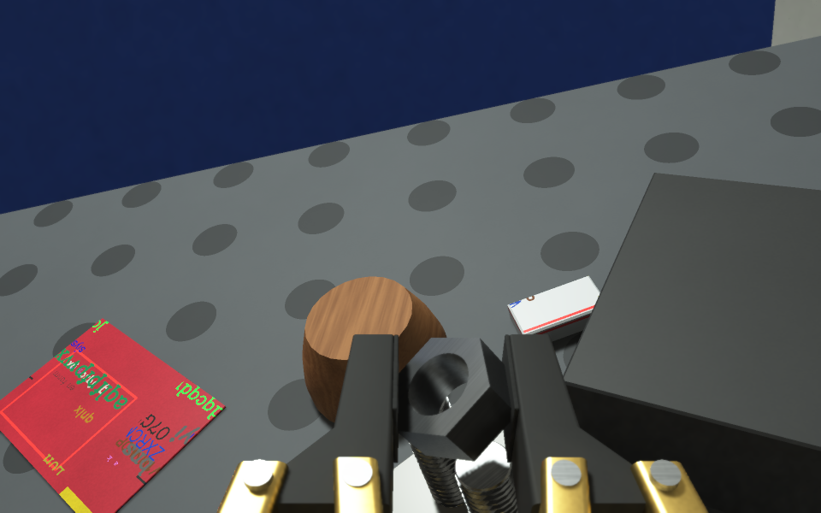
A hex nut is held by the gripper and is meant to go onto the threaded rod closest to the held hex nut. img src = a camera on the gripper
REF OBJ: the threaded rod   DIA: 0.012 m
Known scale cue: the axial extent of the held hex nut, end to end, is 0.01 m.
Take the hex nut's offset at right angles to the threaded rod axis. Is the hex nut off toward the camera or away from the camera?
away from the camera
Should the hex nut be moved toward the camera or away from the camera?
toward the camera
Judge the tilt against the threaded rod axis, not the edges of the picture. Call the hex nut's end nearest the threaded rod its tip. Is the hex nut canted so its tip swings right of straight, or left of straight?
Right
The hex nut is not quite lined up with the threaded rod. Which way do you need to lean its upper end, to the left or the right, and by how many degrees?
To the right, 20°
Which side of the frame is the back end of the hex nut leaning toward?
Left
